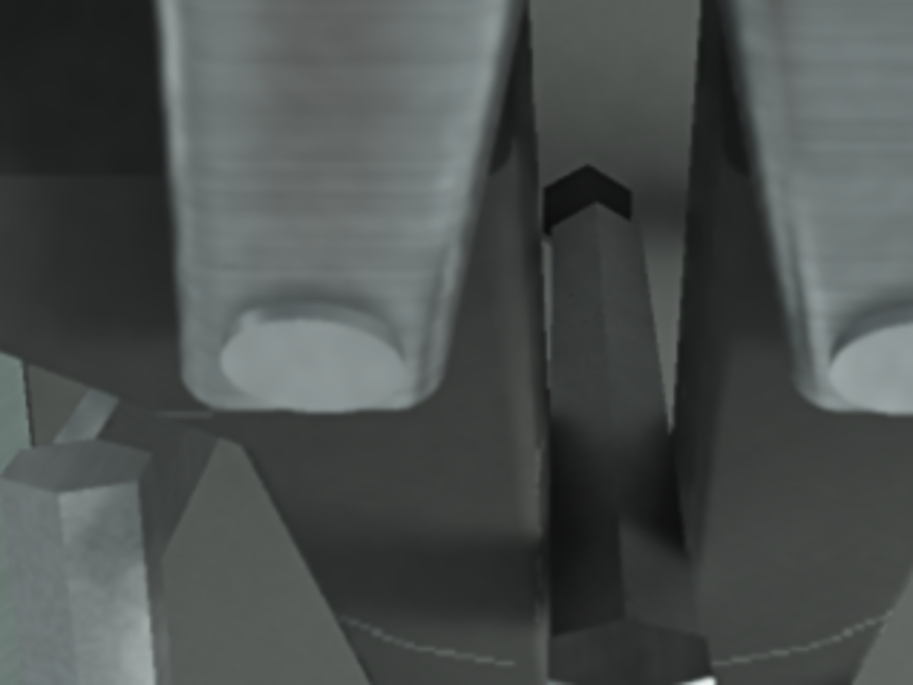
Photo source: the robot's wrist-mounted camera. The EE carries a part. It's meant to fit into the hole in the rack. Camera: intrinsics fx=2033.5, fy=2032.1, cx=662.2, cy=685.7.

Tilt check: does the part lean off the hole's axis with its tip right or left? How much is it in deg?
1 degree left
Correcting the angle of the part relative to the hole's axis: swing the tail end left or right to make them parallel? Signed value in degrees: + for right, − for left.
-1
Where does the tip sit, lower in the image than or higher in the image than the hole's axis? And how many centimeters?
0.01 cm higher
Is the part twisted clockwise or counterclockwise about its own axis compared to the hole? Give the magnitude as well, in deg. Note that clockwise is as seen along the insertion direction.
1 degree counterclockwise
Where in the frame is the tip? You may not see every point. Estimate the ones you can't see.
(596, 251)
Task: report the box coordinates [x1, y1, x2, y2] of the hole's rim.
[541, 166, 632, 263]
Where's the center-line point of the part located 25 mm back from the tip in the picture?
(605, 400)
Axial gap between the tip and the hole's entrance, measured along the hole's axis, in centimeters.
Unclear from nearly end-on: roughly 0.20 to 1.50 cm. A side view would help.
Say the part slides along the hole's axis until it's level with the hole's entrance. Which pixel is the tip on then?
(596, 213)
